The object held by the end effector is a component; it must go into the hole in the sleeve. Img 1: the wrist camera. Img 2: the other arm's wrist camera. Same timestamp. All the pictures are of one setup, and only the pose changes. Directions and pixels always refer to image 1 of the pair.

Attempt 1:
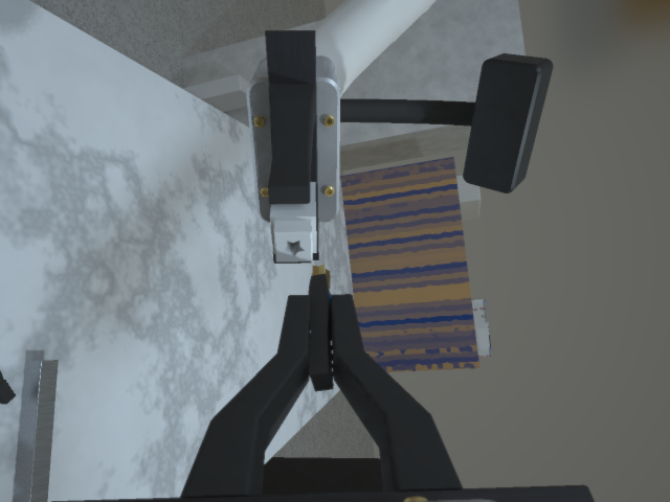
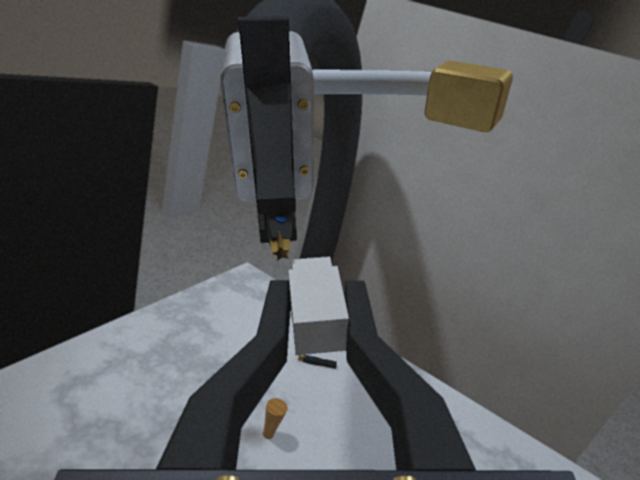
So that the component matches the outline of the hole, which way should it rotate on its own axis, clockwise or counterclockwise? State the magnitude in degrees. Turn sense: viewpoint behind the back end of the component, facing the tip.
clockwise, 10°
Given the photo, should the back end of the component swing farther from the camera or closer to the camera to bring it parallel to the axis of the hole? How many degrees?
0°
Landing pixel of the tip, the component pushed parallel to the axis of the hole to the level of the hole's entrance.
(319, 269)
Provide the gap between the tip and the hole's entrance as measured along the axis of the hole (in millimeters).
0.2 mm

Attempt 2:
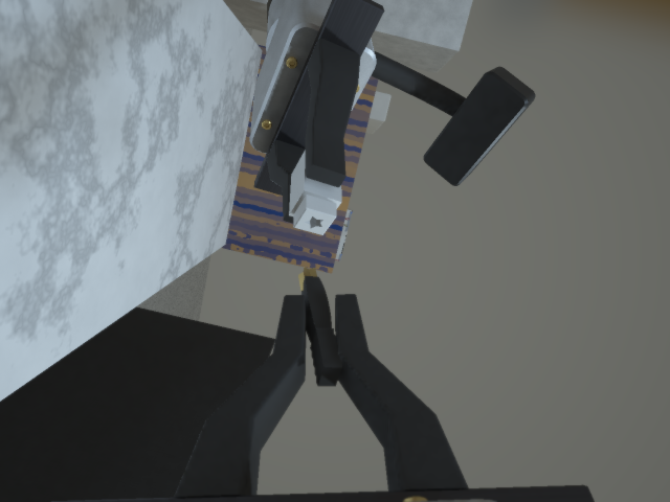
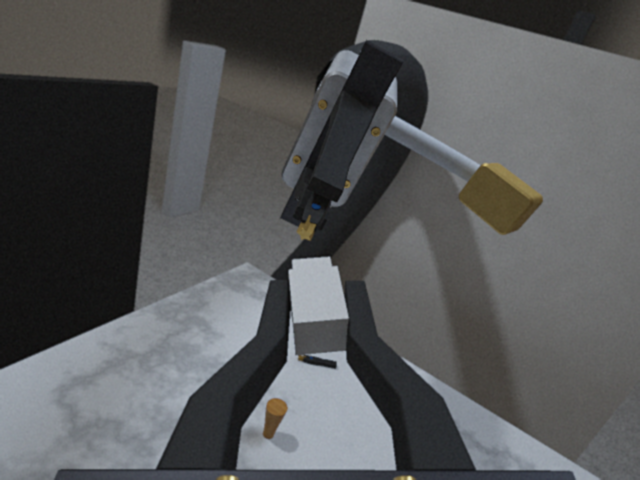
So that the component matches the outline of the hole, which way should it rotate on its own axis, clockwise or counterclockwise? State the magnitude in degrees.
clockwise, 10°
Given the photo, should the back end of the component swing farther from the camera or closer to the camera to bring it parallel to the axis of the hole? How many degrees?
farther, 20°
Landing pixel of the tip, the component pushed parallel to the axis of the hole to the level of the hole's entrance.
(309, 221)
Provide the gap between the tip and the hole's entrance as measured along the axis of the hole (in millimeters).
22.5 mm
